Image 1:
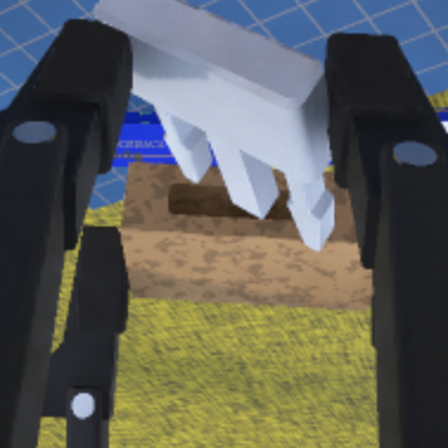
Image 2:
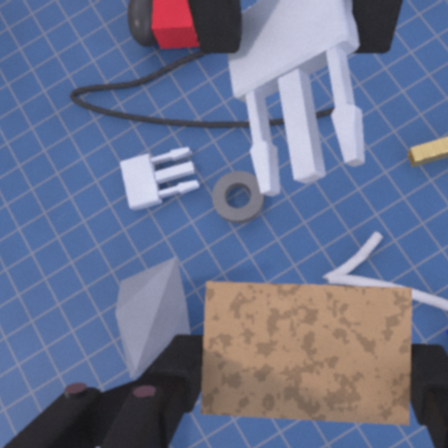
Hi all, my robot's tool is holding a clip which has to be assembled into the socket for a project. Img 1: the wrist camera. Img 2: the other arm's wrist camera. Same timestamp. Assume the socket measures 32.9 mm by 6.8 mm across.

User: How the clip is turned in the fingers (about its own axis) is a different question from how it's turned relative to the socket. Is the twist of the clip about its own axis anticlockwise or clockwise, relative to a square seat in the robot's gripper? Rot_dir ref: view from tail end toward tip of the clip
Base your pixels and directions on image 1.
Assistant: clockwise
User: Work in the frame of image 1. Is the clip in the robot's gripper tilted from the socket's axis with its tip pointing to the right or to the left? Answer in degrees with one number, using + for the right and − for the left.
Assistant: 11
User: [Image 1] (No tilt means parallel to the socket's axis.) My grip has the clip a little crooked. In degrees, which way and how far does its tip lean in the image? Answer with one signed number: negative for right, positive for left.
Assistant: -11°
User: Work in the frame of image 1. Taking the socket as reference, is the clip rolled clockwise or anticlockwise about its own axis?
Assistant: clockwise
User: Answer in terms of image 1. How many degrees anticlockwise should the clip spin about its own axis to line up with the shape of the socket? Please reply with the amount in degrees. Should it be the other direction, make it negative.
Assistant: 31
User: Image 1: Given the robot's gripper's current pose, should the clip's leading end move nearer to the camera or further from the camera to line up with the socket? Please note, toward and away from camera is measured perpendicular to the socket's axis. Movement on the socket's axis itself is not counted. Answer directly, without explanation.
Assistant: further
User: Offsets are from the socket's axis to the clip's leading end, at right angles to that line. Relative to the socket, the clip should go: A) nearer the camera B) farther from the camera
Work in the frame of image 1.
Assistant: B
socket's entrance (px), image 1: [247, 202]
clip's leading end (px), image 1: [256, 199]
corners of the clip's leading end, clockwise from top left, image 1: [200, 152], [335, 225], [319, 252], [183, 176]
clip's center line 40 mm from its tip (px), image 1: [211, 69]
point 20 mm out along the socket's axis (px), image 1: [250, 153]
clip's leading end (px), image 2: [310, 179]
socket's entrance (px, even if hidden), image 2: [302, 286]
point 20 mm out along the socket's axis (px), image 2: [305, 214]
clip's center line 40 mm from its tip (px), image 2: [285, 28]
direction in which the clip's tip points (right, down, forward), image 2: [0.15, 0.99, -0.06]
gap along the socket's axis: 26 mm
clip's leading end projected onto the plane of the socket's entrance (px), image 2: [306, 282]
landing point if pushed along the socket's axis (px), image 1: [252, 262]
